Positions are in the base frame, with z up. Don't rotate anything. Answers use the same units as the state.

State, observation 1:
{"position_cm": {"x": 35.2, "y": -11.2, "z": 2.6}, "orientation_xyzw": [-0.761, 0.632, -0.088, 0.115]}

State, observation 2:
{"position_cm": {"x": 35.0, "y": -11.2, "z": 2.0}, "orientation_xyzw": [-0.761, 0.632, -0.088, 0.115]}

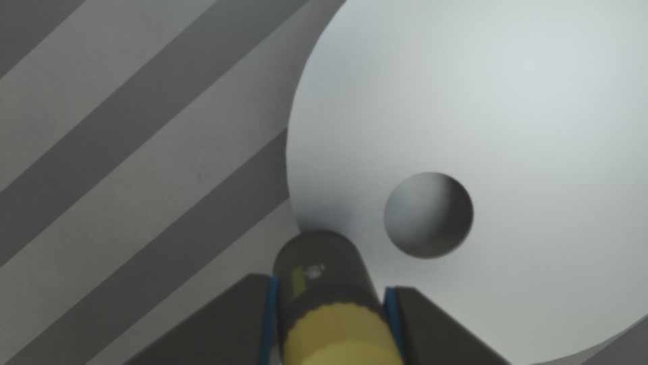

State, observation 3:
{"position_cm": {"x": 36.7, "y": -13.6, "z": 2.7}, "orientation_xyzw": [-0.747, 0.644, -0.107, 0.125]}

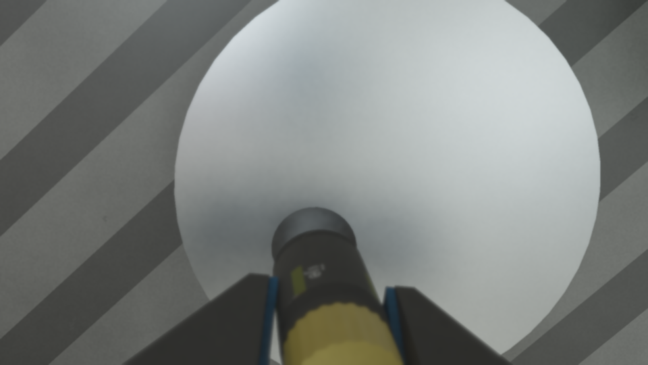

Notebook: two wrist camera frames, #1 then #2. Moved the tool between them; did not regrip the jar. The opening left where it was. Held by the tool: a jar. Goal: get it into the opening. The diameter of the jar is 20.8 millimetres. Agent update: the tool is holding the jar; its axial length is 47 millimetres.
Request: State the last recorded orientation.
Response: [-0.747, 0.644, -0.107, 0.125]
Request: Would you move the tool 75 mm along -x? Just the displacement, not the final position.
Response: {"x": -7.5, "y": 0.0, "z": 0.0}
